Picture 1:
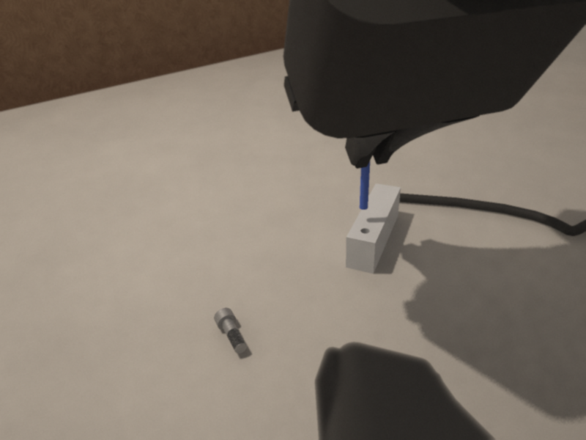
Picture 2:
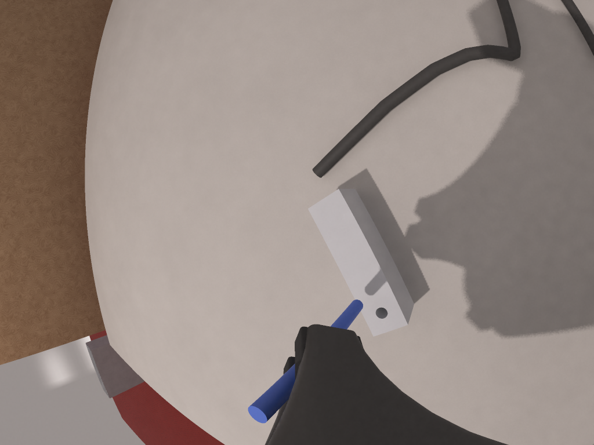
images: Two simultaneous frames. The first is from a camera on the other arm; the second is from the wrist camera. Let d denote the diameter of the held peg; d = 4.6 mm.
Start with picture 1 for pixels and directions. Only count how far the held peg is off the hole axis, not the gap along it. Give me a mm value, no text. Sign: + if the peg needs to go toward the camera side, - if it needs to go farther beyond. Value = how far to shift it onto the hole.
9.6

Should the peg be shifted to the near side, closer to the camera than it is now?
Yes

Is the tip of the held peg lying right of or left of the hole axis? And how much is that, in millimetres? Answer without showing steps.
Left, 1.3 mm

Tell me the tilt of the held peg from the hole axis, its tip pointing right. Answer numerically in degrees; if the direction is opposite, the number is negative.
0

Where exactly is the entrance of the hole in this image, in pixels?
x=365, y=230

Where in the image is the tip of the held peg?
x=363, y=207

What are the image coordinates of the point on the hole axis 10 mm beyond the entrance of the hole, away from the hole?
x=365, y=215

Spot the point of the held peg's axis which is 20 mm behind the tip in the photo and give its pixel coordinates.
x=365, y=175

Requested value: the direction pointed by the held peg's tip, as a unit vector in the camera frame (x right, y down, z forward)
[0.05, 0.82, 0.57]

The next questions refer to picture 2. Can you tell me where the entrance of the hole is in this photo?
x=381, y=313

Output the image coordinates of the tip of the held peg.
x=357, y=305

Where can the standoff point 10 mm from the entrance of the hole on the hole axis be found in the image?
x=375, y=324

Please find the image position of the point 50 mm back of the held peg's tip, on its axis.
x=282, y=390

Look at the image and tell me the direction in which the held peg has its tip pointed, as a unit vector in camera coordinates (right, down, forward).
[0.51, -0.12, 0.85]

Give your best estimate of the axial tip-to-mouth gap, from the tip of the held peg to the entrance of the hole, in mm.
8.6 mm

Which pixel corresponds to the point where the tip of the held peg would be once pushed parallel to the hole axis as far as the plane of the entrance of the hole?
x=363, y=296

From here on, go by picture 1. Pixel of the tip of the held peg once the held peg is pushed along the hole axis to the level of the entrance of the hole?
x=363, y=220

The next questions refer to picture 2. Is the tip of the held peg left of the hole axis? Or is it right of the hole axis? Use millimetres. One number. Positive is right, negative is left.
-7.9
